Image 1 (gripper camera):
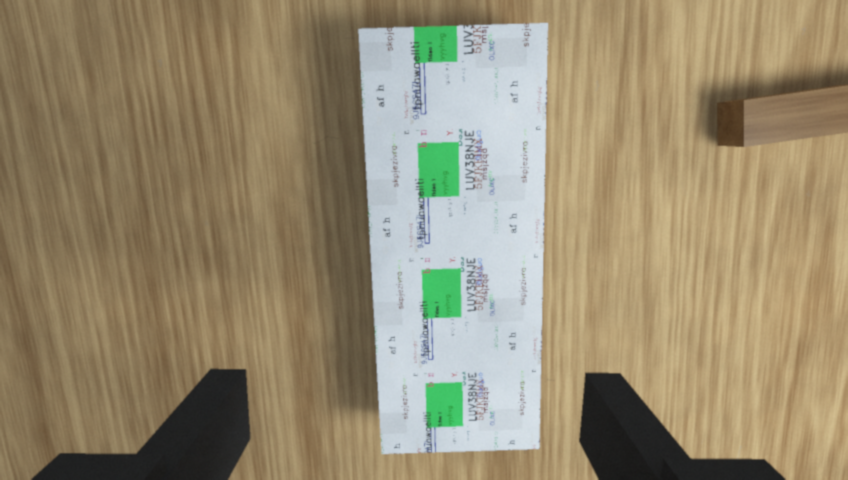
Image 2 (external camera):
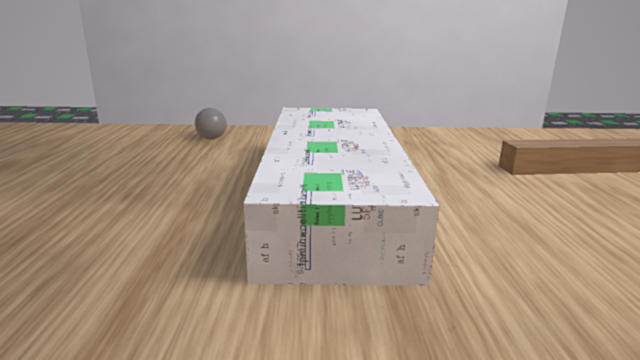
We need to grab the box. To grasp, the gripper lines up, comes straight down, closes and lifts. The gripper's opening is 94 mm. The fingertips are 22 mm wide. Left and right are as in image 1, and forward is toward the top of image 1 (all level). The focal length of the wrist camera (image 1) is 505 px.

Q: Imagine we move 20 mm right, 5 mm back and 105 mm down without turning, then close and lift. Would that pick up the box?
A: Yes.

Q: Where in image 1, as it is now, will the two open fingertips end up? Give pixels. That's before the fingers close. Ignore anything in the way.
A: (360, 297) and (553, 300)

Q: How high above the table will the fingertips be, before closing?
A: 33 mm

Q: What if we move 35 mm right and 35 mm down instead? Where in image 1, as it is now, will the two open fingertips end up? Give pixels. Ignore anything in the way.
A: (383, 350) and (651, 353)

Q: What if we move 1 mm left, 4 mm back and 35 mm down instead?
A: (280, 362) and (547, 365)

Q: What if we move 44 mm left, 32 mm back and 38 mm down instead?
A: (167, 428) and (424, 430)

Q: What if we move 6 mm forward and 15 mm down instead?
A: (263, 359) and (567, 362)
